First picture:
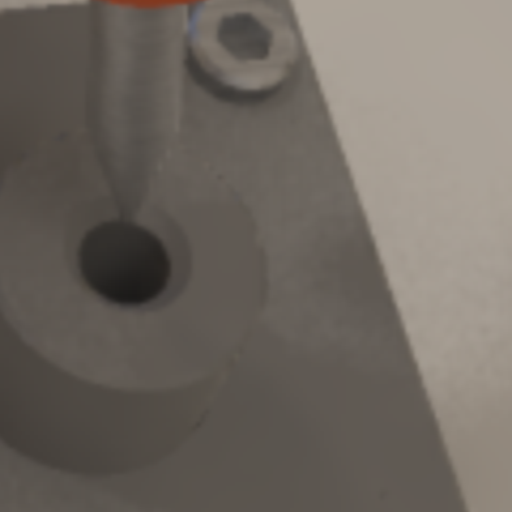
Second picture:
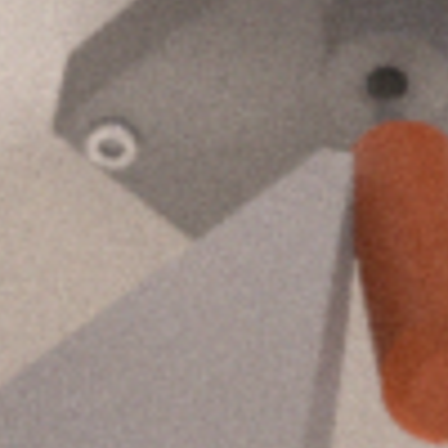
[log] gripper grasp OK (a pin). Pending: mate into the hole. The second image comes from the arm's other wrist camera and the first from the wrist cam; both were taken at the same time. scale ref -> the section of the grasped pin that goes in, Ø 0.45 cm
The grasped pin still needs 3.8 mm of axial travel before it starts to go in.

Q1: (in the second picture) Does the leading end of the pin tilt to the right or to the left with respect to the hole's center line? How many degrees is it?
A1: 5.0° left

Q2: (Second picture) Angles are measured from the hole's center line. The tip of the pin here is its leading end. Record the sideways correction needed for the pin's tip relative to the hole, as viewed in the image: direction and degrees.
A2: Right, 5.0°

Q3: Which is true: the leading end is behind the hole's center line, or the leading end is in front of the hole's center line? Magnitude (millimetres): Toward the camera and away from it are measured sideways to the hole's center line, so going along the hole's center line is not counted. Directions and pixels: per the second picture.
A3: 0.7 mm in front

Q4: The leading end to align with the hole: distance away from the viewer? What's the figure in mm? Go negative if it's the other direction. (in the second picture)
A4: 0.7

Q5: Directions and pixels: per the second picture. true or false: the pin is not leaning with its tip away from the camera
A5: false

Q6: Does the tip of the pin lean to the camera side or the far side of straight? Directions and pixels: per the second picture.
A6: It leans to the far side, by 14.2°.

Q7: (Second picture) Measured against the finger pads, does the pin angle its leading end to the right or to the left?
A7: left

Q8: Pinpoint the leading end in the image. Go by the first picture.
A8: (128, 218)

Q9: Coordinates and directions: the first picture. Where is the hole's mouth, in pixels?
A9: (128, 253)

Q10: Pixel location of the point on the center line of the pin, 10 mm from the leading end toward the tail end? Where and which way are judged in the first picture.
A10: (134, 71)

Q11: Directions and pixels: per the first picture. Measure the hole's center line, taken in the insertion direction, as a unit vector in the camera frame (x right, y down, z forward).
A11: [-0.27, 0.31, 0.91]

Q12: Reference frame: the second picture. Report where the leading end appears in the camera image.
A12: (382, 104)

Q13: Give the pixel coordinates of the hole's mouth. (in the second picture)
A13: (387, 88)

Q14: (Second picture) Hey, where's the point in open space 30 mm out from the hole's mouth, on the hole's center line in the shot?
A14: (395, 266)

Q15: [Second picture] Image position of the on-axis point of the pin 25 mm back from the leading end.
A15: (408, 199)

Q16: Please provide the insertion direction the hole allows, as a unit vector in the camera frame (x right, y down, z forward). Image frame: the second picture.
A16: [-0.04, -0.65, 0.76]

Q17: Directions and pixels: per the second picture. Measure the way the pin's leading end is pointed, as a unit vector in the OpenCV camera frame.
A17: [-0.11, -0.44, 0.89]

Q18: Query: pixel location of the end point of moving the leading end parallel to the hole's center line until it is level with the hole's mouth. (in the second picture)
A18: (381, 84)

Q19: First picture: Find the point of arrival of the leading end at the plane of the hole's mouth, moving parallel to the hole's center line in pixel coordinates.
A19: (111, 256)

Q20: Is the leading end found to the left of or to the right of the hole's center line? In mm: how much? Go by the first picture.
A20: 0.7 mm left

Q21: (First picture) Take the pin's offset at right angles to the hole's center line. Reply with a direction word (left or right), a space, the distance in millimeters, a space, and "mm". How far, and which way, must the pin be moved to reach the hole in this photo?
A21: right 0.7 mm
